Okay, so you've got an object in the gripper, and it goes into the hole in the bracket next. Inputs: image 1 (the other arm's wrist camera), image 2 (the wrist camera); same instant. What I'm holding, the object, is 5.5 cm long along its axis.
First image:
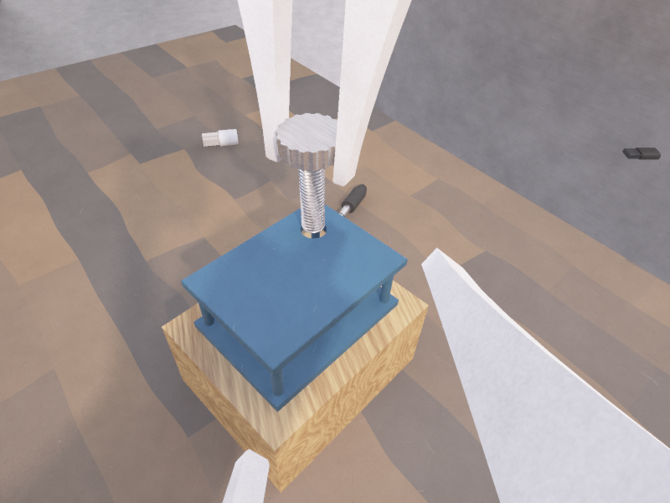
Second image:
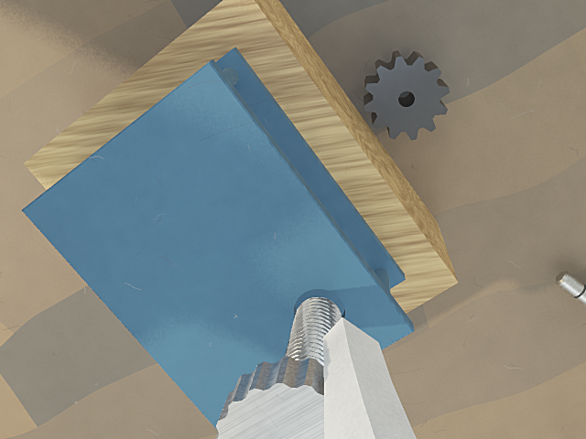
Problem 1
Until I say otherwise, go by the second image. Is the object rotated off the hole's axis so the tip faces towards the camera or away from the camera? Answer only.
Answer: away
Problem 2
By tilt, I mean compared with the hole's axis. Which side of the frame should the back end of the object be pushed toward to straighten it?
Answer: Right
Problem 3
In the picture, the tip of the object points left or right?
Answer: right
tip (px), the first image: [313, 225]
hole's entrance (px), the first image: [313, 229]
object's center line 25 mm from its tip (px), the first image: [312, 187]
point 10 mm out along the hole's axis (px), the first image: [313, 214]
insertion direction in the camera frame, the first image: [-0.04, 0.70, 0.72]
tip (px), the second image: [318, 316]
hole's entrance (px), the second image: [319, 312]
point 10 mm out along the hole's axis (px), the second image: [317, 331]
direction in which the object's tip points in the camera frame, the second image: [0.12, -0.31, 0.94]
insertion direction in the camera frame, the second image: [0.09, -0.34, 0.94]
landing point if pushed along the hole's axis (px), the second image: [319, 311]
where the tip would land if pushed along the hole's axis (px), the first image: [313, 229]
